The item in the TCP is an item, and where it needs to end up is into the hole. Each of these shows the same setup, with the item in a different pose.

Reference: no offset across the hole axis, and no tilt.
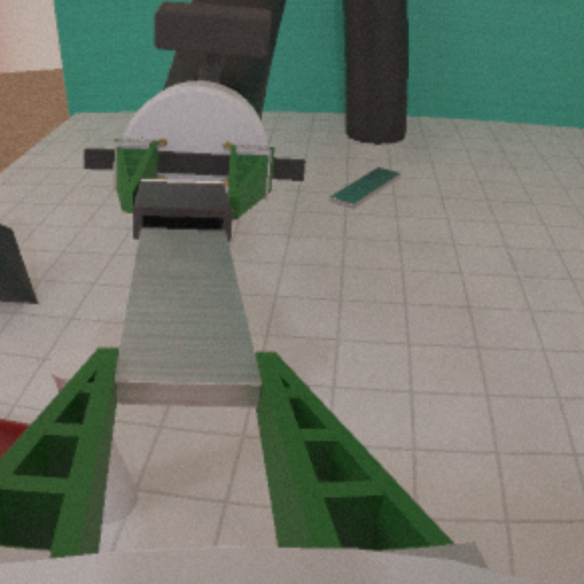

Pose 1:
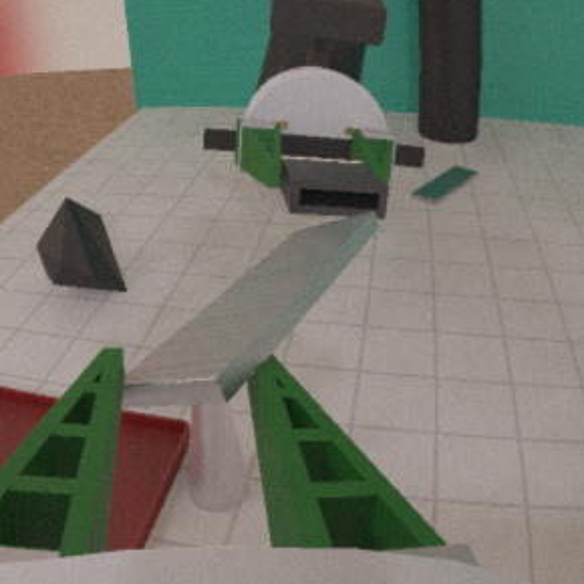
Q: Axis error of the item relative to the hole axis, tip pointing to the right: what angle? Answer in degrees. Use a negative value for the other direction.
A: 29
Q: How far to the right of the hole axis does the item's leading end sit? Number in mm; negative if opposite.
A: -5.1
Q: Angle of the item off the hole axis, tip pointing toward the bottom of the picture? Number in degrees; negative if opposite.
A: -5
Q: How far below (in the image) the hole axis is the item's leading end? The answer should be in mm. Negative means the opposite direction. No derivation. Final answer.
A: 3.7
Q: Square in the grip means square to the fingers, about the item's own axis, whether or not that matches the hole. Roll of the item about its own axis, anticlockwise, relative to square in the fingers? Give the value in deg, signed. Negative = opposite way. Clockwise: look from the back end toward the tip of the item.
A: 29
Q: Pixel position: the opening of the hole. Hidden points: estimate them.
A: (339, 199)
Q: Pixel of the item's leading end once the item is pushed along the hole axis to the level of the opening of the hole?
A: (325, 209)
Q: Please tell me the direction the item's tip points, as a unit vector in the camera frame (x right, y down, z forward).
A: [0.52, -0.37, 0.77]

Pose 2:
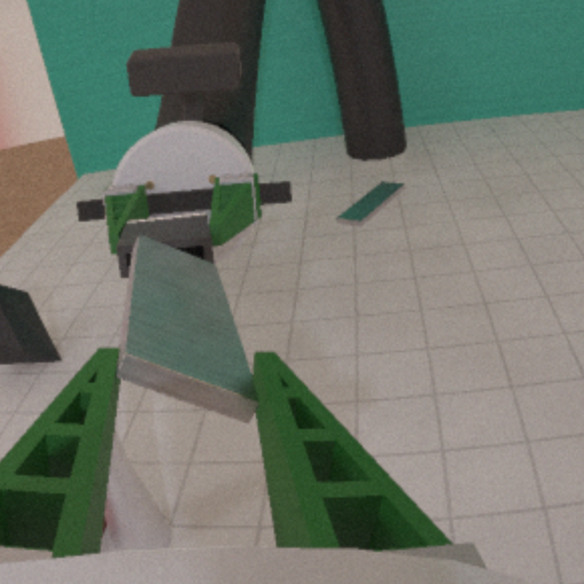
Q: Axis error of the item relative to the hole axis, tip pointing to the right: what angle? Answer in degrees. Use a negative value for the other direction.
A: -2
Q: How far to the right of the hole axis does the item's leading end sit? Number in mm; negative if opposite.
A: 3.7
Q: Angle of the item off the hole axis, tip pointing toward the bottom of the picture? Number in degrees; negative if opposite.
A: 0
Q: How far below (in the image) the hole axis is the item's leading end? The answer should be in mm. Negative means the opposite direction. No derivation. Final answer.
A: -5.3
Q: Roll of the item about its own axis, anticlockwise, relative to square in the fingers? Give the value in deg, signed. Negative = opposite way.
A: -21
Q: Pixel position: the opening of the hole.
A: (165, 257)
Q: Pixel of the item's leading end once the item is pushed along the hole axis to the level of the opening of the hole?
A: (175, 243)
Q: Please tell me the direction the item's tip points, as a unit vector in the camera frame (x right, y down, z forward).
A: [-0.06, -0.26, 0.96]

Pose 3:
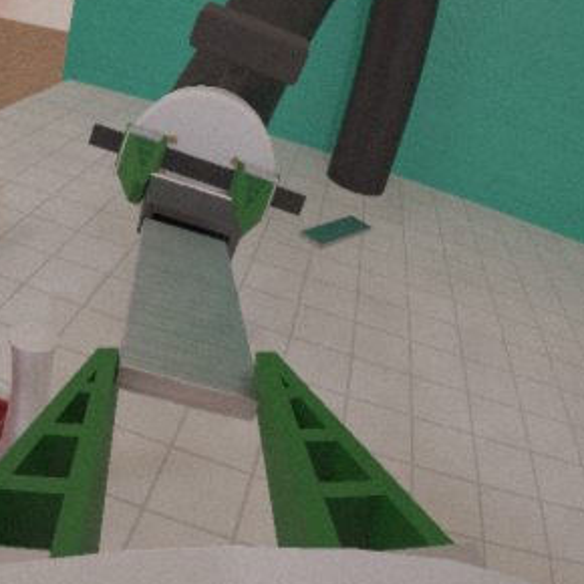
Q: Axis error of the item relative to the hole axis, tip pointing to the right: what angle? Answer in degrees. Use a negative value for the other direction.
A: 0
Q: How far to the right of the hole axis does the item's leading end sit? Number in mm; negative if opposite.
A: -2.4
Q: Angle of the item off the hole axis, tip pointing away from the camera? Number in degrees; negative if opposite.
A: 1
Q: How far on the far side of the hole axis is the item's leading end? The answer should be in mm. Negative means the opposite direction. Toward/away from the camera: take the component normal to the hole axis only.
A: -1.5
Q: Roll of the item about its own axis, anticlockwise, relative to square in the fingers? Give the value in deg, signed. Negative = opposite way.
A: -15
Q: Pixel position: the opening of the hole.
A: (189, 232)
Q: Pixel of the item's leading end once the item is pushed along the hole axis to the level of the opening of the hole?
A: (182, 228)
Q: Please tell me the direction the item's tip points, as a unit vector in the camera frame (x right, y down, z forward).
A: [-0.03, -0.34, 0.94]
